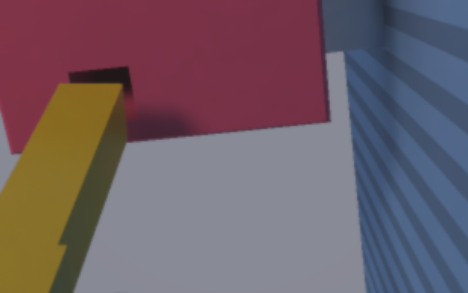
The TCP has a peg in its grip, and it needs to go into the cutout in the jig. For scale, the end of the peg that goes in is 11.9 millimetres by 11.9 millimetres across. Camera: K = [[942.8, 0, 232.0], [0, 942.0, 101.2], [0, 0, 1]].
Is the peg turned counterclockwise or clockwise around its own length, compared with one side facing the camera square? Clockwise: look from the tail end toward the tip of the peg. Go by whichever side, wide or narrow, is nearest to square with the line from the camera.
Counterclockwise
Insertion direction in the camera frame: [0.00, -0.45, 0.89]
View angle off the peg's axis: 30.7 degrees
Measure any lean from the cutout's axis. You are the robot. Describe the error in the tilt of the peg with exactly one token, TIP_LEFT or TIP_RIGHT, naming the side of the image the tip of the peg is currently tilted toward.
TIP_RIGHT
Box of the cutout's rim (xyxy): [67, 66, 138, 125]
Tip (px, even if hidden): (94, 110)
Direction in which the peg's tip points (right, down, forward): [0.08, -0.46, 0.88]
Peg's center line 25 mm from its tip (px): (63, 181)
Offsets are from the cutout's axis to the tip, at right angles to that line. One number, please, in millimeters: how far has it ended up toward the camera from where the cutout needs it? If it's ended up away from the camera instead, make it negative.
+2.8 mm
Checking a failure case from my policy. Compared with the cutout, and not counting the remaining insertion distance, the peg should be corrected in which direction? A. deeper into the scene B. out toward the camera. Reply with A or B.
A
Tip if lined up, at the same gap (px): (96, 124)
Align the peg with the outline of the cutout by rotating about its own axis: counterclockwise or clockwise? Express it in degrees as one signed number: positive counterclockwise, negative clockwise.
5.2
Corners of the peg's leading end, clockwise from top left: (62, 84), (121, 84), (125, 136), (68, 135)
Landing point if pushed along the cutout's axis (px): (102, 83)
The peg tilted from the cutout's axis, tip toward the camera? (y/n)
Yes
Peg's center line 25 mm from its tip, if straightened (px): (75, 180)
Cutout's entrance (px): (103, 96)
